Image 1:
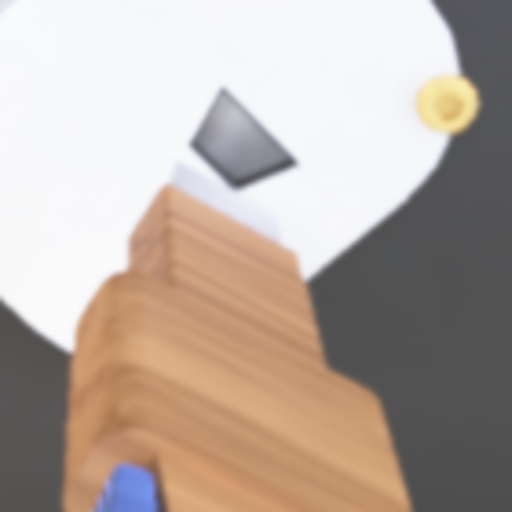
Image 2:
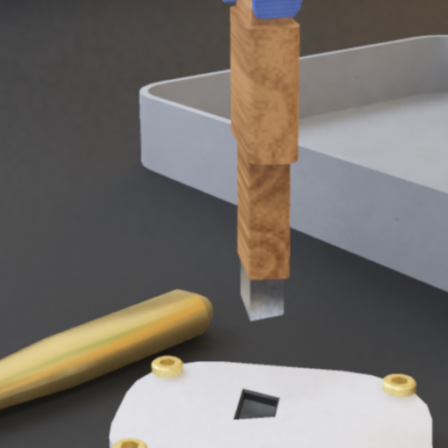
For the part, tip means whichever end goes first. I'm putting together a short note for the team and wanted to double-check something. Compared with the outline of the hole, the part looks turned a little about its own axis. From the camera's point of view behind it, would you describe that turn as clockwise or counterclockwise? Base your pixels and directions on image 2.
Counterclockwise
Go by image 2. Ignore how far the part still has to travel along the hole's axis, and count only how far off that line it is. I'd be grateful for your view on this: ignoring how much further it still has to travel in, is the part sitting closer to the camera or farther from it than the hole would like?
closer
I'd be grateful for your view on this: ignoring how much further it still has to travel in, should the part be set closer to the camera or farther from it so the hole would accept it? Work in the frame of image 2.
farther
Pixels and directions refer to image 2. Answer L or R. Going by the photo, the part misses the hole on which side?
R
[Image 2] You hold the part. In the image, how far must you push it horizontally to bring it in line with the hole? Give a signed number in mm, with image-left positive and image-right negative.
+1 mm
